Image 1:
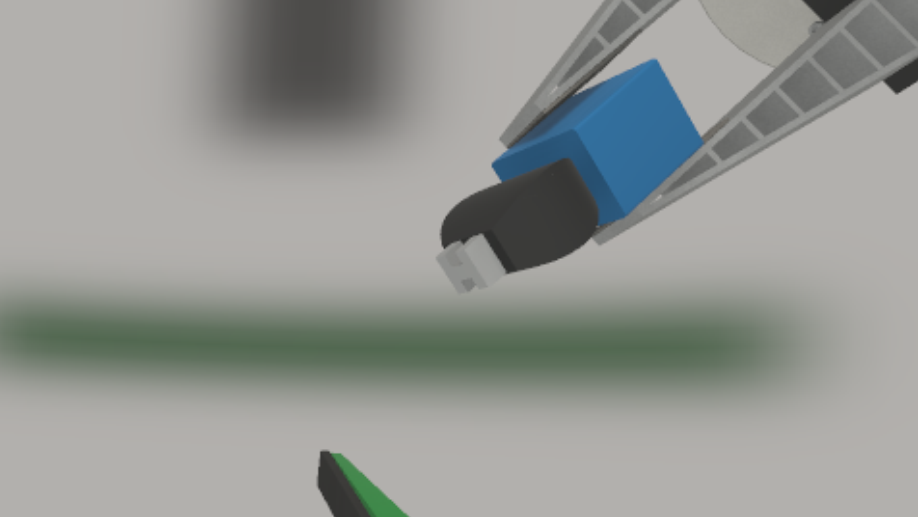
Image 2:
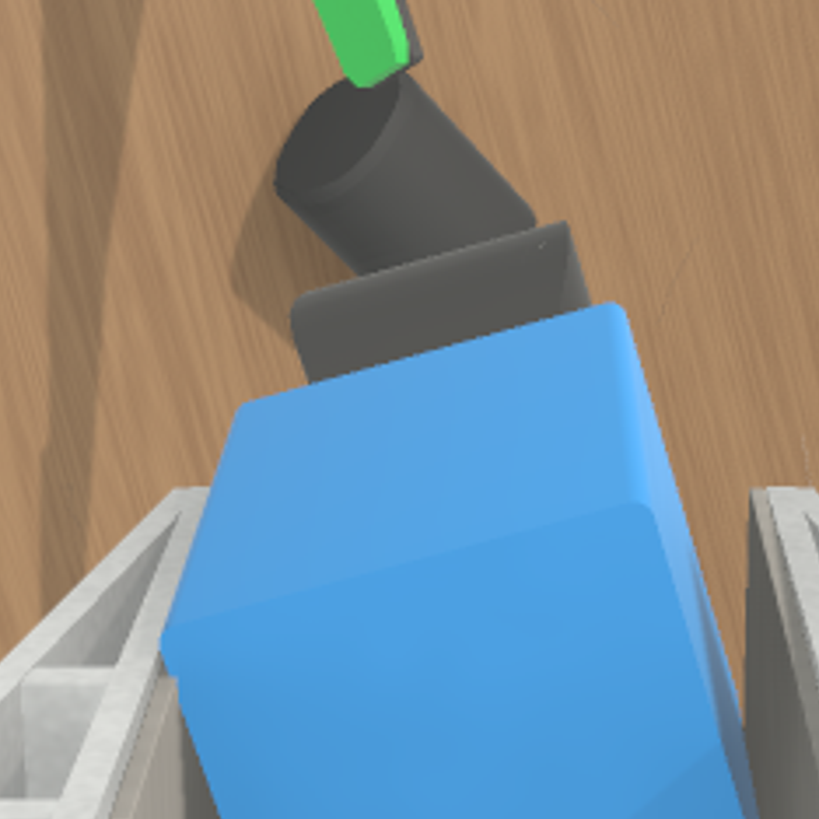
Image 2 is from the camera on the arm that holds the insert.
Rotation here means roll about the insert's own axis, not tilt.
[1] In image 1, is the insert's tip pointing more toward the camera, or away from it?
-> Toward
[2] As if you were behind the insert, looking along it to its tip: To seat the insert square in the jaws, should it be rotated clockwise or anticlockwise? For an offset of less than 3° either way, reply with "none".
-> Clockwise
